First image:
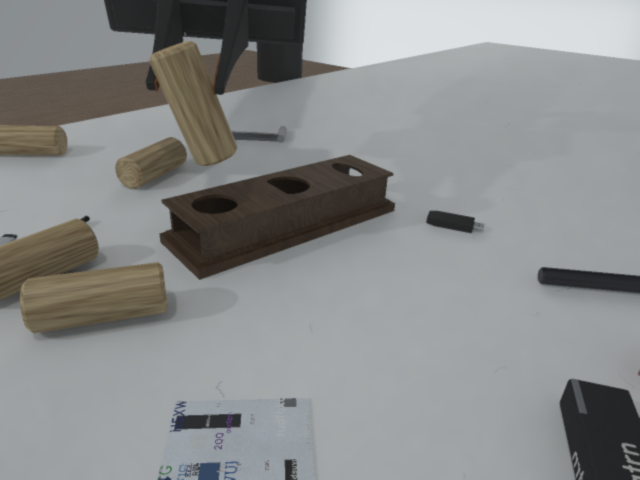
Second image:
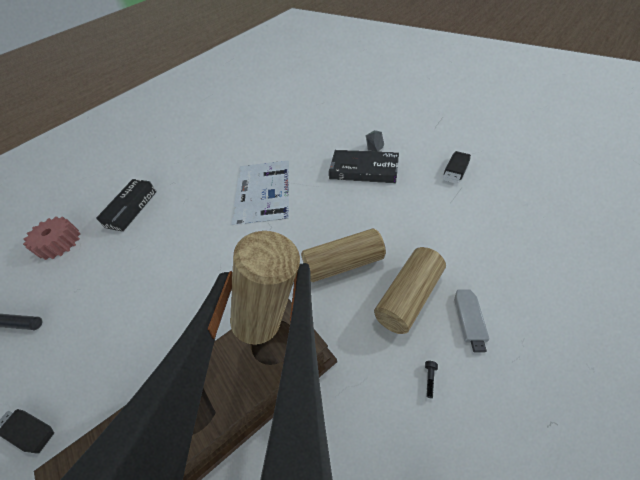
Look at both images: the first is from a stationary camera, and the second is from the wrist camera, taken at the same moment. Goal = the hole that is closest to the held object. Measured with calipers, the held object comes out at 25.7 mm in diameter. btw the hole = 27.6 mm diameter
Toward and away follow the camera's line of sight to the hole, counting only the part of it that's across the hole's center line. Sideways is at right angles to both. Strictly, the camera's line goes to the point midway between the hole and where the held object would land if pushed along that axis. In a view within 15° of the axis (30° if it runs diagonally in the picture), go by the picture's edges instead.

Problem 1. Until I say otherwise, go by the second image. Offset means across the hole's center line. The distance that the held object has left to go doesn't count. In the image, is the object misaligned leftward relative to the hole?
Yes

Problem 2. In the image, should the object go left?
No

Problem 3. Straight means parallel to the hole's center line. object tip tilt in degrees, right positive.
-17
